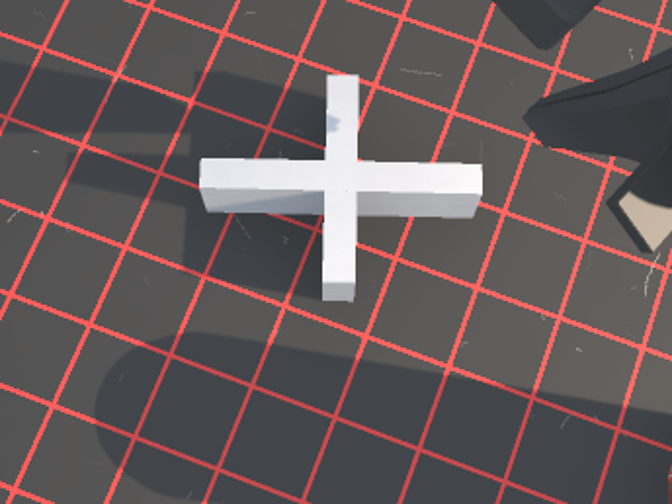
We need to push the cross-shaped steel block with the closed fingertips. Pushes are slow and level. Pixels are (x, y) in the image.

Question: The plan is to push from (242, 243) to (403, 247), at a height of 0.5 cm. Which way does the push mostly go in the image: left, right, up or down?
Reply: right

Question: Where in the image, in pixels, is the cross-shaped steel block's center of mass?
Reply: (340, 188)

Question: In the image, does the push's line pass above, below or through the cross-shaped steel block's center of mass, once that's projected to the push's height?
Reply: Below it

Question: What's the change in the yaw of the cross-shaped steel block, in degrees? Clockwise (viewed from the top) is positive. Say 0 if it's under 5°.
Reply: -49
